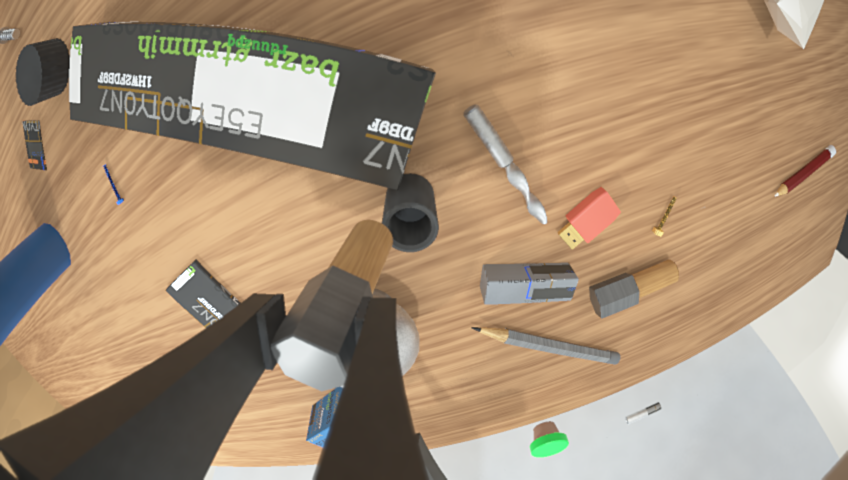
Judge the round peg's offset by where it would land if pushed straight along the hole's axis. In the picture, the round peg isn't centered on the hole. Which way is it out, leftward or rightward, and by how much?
Leftward, 14 mm

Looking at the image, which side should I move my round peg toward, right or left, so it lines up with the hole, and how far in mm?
Right, 14 mm

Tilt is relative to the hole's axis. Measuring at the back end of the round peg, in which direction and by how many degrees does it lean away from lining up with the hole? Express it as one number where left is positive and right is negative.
+11°

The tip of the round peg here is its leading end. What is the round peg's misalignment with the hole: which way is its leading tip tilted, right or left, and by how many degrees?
Right, 11 degrees

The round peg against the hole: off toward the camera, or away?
toward the camera

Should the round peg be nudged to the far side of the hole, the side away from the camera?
Yes

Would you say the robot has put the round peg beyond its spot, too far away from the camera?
No
